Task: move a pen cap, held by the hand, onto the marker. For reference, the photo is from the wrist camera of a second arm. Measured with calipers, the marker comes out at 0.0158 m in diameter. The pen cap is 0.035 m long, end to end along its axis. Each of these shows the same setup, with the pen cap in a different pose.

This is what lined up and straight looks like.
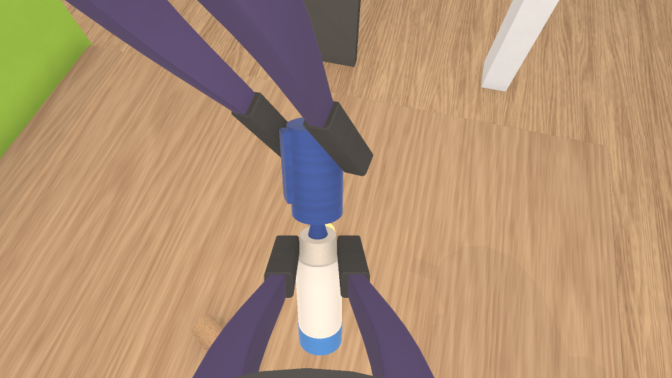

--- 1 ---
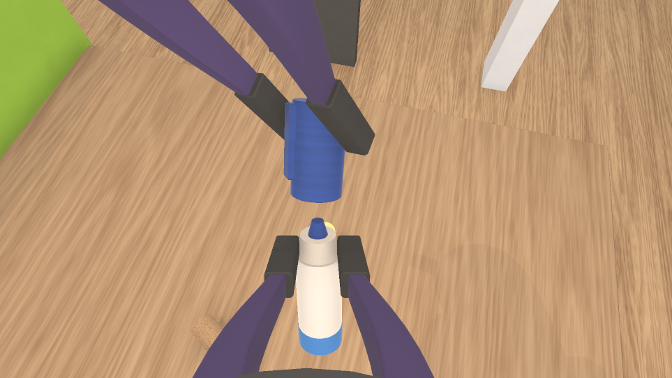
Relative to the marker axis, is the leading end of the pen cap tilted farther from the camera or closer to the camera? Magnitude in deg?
Closer, 7°
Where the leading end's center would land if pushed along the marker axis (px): (316, 217)
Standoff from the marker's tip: 10 mm

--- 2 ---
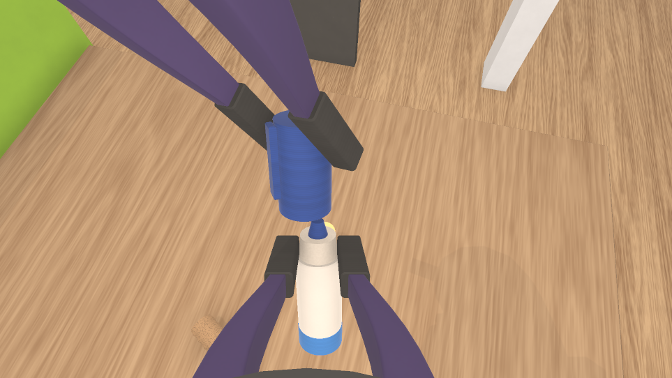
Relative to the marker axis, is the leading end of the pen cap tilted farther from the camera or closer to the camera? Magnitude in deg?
Farther, 4°
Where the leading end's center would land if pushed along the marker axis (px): (305, 223)
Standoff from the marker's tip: 7 mm

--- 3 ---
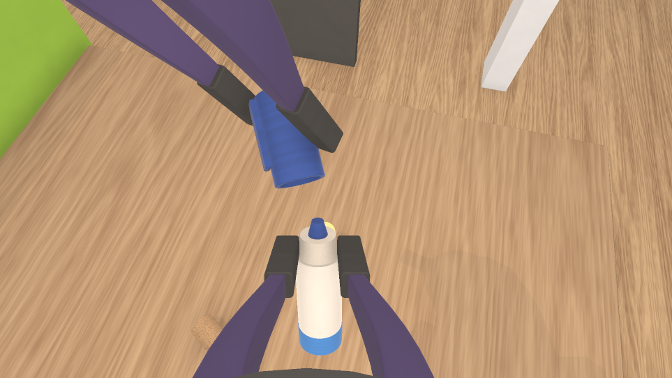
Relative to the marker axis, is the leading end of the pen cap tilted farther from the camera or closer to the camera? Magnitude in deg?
Closer, 30°
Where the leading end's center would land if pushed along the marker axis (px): (301, 216)
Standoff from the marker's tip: 15 mm
